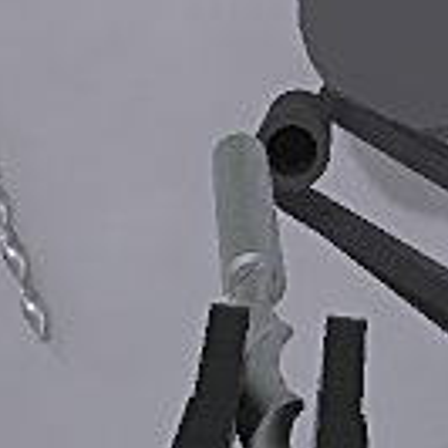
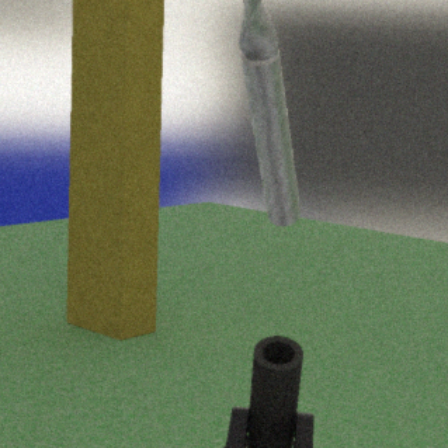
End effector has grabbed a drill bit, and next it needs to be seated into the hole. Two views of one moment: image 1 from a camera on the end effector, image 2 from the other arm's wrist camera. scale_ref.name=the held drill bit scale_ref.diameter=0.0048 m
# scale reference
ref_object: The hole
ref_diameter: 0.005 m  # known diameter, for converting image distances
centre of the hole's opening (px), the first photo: [291, 151]
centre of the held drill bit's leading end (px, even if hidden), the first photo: [239, 158]
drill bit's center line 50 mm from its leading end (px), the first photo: [268, 408]
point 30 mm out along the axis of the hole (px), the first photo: [283, 180]
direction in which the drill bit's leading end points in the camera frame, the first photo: [-0.13, -0.15, 0.98]
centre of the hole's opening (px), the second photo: [278, 352]
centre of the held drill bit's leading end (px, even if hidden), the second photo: [284, 216]
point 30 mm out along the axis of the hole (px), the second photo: [294, 187]
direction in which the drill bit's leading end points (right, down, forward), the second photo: [0.10, 0.74, 0.66]
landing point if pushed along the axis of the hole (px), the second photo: [273, 333]
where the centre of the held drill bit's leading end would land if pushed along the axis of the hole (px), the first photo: [249, 138]
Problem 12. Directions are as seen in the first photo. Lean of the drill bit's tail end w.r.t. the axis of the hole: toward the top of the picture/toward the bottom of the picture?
down
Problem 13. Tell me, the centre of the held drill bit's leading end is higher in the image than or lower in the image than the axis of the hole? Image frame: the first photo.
higher
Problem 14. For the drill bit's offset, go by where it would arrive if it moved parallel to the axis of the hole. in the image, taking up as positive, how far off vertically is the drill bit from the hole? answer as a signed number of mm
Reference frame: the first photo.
+1.2 mm
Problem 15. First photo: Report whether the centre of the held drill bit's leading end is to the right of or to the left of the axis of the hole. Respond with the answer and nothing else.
left
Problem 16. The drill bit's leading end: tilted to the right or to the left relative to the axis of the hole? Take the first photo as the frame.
left
